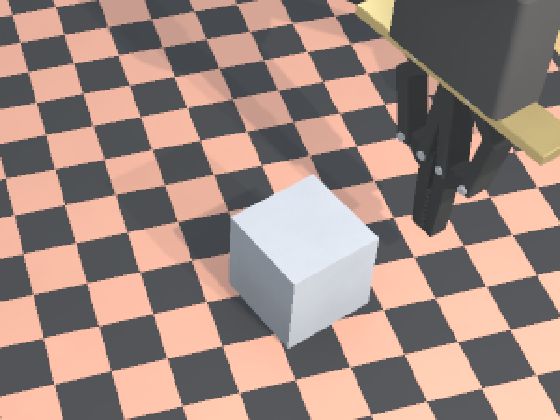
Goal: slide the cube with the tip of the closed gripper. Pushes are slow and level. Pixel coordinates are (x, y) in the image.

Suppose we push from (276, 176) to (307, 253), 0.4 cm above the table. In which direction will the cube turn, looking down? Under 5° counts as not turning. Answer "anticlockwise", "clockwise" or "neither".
clockwise
